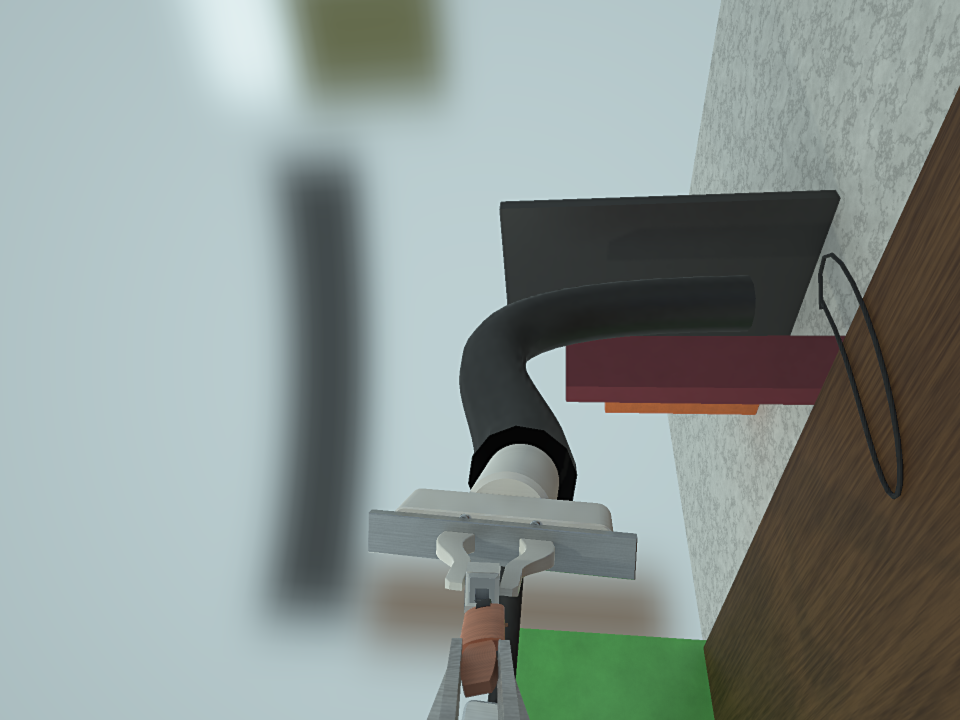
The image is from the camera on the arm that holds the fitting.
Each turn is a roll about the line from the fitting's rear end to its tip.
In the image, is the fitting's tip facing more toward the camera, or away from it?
Away
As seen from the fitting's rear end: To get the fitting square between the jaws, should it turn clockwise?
Yes
